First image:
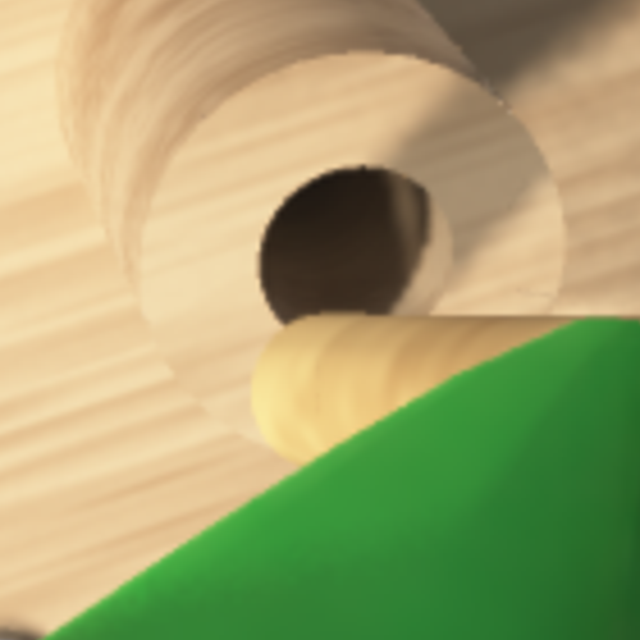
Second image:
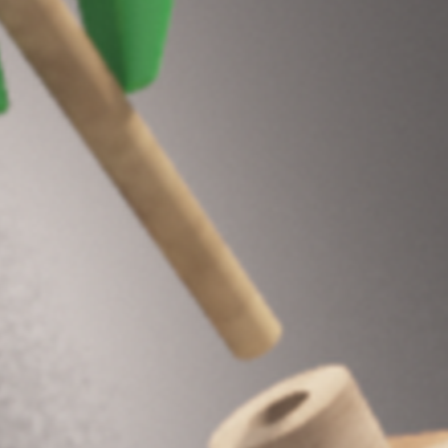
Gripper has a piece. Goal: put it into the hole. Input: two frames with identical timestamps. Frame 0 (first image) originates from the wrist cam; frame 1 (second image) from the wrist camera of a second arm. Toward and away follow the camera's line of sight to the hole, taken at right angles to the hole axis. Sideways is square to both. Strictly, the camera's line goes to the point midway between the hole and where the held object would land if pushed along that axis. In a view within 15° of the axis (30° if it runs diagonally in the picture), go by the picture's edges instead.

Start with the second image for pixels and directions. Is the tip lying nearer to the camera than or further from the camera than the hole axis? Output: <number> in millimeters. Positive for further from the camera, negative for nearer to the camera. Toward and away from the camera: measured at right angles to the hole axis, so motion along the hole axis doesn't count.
4.4

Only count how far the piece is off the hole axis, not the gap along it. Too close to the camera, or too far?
Too far.

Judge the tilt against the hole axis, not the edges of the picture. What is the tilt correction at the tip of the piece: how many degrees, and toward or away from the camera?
21° toward the camera

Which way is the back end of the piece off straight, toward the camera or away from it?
Toward the camera, by 21°.

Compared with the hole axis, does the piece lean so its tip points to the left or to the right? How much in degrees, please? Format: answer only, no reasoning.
4° right

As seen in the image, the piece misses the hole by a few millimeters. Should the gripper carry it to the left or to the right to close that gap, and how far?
To the left, 2.0 mm

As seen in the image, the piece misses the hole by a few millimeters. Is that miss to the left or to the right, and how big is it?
To the right, 2.0 mm
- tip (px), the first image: [325, 392]
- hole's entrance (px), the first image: [356, 259]
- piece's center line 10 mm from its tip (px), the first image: [408, 397]
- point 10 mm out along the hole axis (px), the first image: [400, 327]
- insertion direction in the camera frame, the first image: [-0.34, -0.36, 0.87]
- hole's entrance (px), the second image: [278, 409]
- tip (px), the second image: [255, 340]
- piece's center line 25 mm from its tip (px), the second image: [166, 209]
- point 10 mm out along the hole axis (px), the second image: [243, 348]
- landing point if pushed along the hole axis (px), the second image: [286, 394]
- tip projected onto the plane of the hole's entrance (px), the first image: [289, 328]

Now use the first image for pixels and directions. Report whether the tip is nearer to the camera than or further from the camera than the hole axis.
further

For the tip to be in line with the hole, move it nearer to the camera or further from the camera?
nearer
